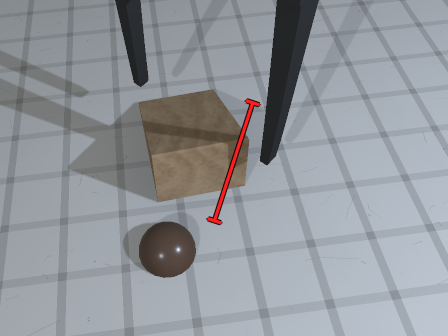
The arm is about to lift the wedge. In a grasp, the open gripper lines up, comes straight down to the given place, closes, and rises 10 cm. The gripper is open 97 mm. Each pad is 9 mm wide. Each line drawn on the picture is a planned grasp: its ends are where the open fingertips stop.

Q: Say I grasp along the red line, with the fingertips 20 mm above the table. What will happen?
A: It slips out as the fingers close.
